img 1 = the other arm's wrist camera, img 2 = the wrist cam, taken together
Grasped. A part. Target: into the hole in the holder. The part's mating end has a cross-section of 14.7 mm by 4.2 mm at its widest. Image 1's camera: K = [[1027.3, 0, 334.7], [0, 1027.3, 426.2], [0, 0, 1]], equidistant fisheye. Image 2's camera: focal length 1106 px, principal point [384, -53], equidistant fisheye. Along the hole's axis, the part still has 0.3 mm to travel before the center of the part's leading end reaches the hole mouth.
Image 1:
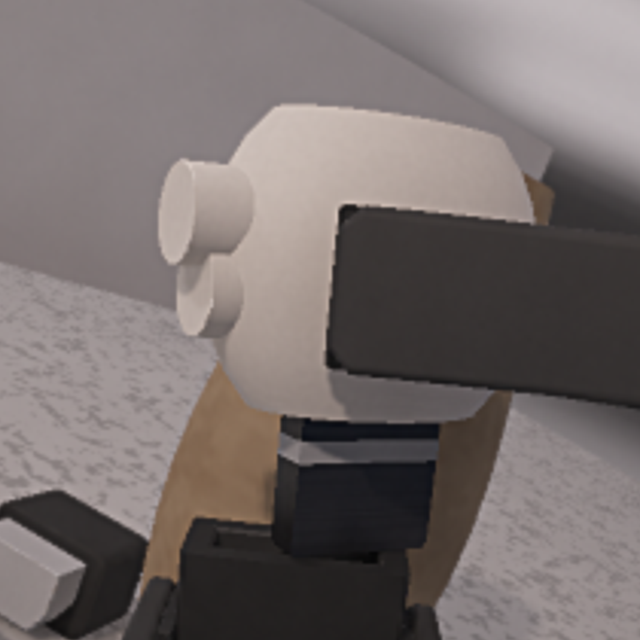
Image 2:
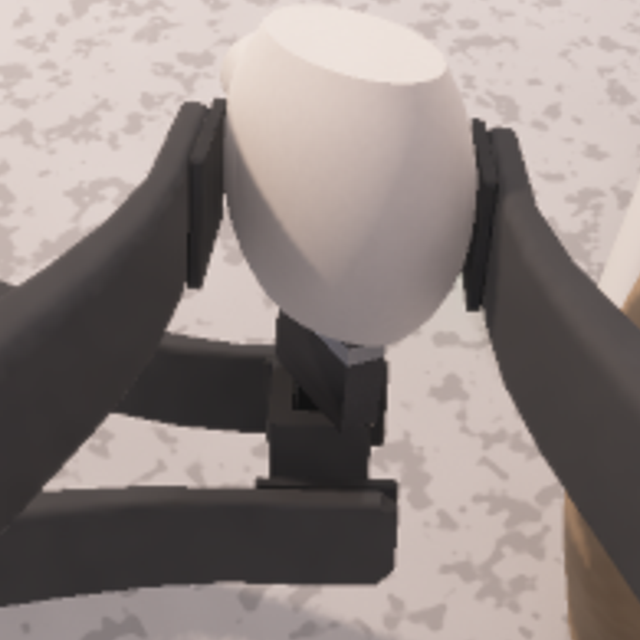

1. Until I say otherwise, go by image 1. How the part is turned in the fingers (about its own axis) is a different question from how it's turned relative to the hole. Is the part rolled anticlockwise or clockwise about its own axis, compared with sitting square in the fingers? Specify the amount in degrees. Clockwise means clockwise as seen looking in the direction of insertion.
31° anticlockwise
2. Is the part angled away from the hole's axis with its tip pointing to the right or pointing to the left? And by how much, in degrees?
1° right
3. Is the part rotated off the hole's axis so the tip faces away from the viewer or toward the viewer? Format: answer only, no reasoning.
Toward
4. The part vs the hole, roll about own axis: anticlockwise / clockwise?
Anticlockwise
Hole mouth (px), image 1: [297, 545]
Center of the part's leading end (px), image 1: [349, 546]
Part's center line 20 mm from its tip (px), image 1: [371, 336]
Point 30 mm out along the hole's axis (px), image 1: [331, 225]
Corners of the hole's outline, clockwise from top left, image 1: [218, 527], [378, 544], [380, 563], [211, 545]
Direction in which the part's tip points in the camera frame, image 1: [-0.10, 0.98, 0.18]
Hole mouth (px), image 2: [320, 366]
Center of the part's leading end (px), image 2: [324, 391]
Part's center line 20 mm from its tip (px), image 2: [337, 227]
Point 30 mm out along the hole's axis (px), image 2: [327, 118]
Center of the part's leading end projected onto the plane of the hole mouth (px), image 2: [324, 393]
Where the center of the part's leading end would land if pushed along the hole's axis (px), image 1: [349, 549]
